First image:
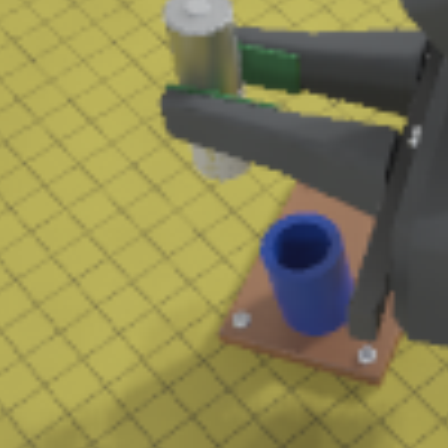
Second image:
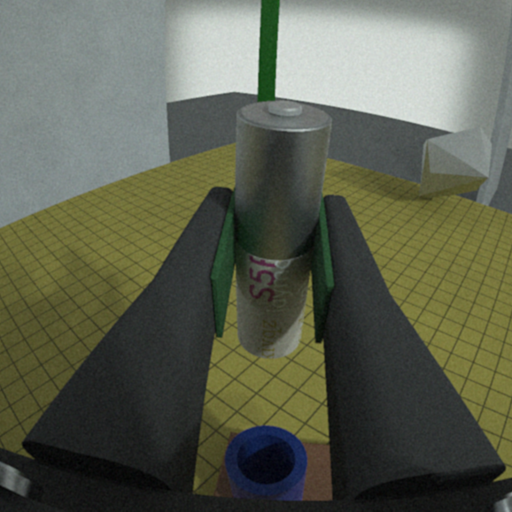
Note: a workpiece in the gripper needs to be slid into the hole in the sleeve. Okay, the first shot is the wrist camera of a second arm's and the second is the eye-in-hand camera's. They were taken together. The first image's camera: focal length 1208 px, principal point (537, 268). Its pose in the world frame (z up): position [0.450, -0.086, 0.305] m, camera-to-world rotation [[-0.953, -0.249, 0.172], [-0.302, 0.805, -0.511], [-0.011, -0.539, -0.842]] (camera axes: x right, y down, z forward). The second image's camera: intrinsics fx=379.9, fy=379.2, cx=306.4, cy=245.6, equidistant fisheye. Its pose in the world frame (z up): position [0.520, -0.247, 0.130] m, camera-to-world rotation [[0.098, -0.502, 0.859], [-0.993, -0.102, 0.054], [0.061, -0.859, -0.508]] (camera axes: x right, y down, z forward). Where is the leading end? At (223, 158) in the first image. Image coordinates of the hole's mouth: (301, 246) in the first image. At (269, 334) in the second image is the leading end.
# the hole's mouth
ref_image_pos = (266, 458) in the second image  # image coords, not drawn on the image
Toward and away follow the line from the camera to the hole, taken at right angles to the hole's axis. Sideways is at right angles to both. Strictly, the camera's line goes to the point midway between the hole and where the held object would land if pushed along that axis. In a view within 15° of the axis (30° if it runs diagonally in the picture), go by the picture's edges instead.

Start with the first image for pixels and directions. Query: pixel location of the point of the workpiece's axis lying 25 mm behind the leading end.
(211, 89)
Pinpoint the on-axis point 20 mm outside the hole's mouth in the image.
(287, 202)
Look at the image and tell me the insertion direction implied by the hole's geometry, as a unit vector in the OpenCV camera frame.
[0.01, 0.54, 0.84]
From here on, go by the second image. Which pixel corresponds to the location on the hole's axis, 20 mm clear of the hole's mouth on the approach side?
(264, 419)
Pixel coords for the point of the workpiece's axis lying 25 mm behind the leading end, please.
(274, 246)
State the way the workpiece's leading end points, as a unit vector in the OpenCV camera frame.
[-0.10, 0.80, 0.60]
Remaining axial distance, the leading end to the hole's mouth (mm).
34 mm
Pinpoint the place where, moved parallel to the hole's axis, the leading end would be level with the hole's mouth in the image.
(270, 417)
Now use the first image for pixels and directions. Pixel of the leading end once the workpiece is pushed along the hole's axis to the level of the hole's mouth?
(253, 236)
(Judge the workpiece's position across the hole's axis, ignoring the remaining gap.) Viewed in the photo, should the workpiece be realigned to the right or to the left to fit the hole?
Right
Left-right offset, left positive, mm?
11 mm
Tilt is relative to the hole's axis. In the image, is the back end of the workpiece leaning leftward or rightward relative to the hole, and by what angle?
Rightward, 7°
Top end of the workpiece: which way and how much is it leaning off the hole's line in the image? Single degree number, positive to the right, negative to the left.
7°
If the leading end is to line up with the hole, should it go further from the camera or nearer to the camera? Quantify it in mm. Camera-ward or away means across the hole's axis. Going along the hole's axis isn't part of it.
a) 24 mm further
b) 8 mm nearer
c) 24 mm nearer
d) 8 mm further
b
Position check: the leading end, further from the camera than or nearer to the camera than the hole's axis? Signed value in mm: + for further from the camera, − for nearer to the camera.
+8
